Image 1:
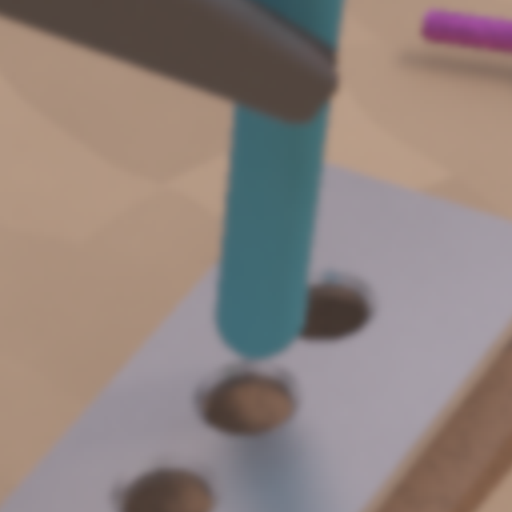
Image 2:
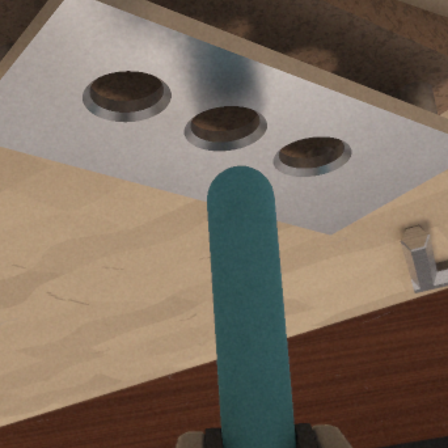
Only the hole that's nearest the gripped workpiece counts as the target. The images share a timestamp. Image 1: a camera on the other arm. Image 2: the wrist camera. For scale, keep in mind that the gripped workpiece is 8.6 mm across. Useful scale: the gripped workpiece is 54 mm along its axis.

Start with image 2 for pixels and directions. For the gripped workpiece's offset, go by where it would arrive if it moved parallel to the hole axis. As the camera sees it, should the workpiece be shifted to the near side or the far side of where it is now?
the near side
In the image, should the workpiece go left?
Yes
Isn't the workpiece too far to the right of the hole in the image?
Yes
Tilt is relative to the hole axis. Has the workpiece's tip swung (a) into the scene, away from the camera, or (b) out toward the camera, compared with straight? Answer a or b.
b
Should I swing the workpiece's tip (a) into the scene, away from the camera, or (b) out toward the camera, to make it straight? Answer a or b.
a
